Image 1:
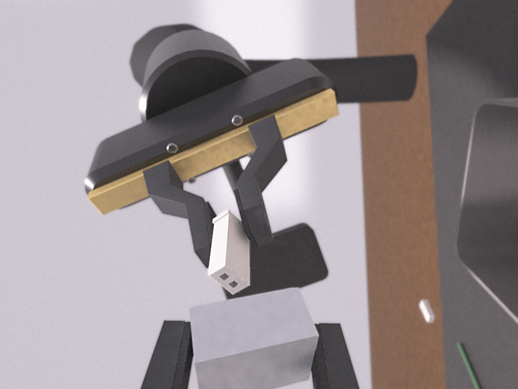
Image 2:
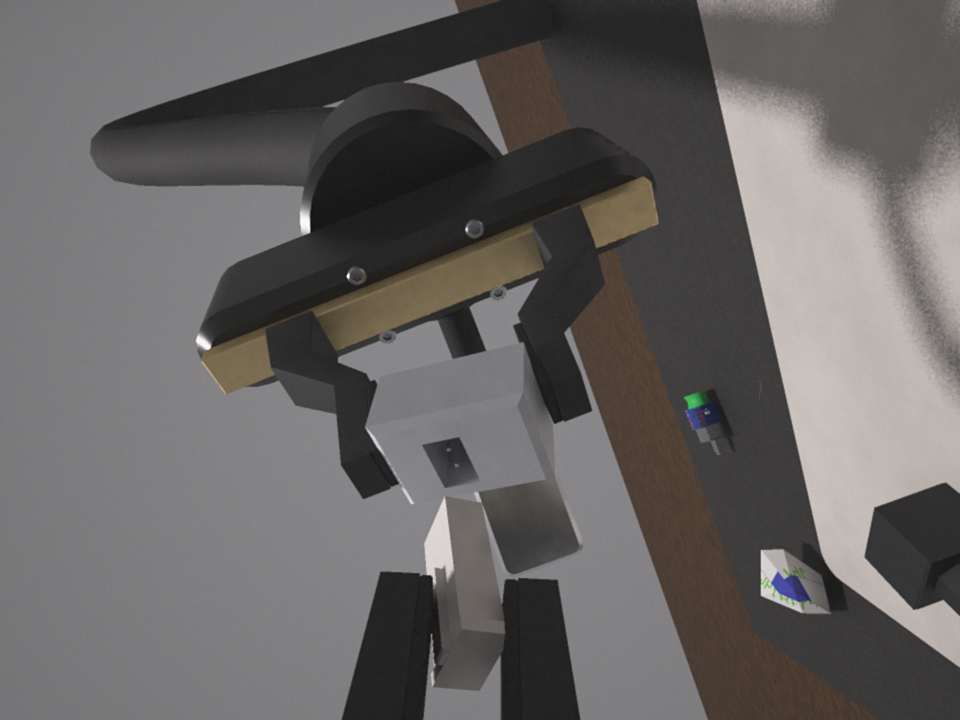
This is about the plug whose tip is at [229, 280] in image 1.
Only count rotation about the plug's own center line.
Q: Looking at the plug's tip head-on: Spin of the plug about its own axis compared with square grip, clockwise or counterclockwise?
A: counterclockwise
